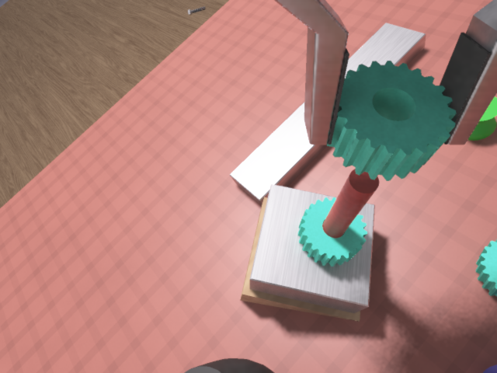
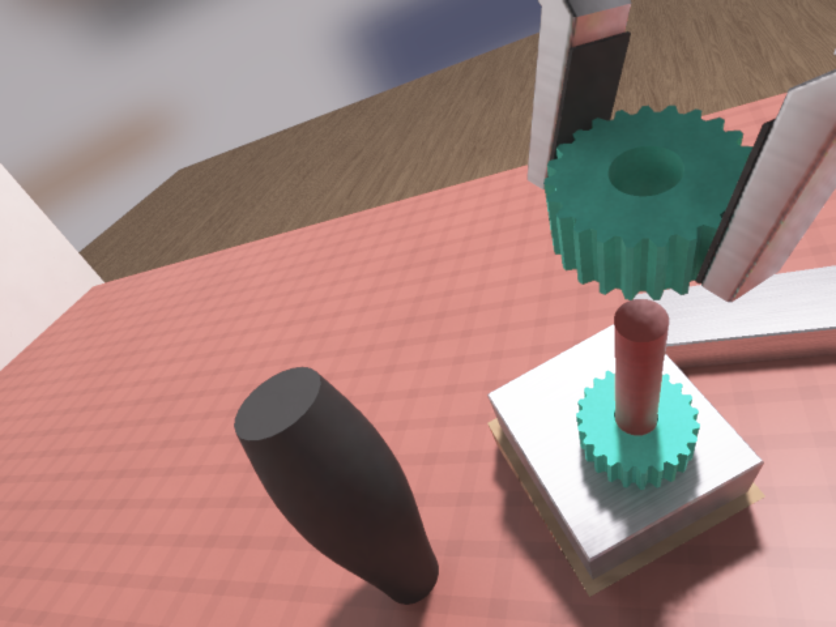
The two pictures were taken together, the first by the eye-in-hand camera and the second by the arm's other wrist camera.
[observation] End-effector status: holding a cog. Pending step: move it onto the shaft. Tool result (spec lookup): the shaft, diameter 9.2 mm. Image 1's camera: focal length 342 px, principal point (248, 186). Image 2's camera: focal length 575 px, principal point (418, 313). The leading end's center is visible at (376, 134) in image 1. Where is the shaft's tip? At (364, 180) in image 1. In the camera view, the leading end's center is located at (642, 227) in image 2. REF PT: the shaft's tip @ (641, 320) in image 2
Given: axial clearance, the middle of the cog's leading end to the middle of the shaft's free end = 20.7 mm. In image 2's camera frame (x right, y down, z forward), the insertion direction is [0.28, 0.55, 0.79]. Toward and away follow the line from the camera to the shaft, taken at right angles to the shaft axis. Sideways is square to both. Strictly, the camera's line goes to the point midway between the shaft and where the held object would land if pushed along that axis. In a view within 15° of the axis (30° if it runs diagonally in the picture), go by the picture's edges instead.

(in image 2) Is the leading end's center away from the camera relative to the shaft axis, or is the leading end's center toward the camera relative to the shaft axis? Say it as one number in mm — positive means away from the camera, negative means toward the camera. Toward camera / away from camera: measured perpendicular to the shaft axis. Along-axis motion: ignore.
+3.5
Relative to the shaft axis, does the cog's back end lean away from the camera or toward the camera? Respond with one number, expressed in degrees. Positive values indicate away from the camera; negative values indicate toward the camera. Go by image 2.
0
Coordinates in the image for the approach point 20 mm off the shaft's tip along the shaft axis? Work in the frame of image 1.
(387, 143)
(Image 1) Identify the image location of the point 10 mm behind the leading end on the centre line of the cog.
(391, 108)
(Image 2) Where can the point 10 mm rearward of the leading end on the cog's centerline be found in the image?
(645, 179)
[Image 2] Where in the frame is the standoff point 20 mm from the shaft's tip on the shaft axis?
(645, 247)
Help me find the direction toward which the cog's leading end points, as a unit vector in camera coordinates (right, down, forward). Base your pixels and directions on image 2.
[0.28, 0.55, 0.79]
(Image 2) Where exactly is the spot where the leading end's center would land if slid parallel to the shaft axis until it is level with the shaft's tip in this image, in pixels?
(639, 303)
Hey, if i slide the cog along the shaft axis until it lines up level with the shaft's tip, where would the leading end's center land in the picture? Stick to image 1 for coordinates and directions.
(354, 173)
